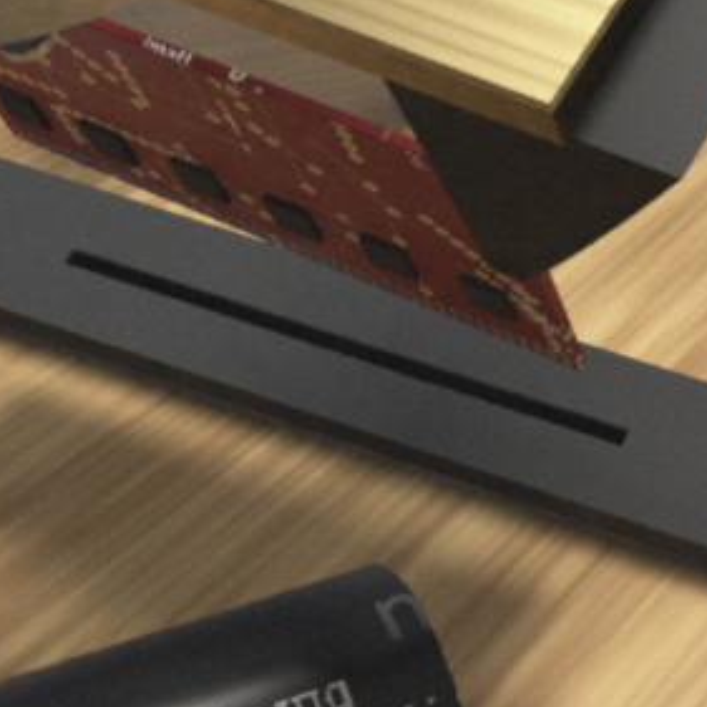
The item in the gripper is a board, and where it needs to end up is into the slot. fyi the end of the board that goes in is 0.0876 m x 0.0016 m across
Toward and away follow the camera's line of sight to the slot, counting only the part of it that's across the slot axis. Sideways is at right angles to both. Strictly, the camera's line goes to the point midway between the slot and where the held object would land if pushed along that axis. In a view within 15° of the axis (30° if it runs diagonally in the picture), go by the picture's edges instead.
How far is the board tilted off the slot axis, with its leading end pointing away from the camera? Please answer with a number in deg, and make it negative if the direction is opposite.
1
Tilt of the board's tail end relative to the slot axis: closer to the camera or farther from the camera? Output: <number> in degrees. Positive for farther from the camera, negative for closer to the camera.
-1
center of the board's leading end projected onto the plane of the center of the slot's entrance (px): (342, 335)
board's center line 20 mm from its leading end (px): (240, 166)
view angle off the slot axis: 32 degrees
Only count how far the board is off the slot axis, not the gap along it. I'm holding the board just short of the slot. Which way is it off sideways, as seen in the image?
Right.
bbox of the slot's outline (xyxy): [73, 252, 618, 442]
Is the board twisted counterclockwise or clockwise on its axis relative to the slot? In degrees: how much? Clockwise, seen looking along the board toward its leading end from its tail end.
5 degrees clockwise
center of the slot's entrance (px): (337, 343)
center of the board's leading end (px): (289, 244)
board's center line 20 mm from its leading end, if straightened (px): (242, 164)
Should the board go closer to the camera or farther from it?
Closer
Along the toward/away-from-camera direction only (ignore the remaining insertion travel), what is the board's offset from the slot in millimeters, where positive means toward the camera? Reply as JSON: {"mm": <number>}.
{"mm": -1}
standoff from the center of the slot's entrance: 26 mm
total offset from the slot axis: 1 mm
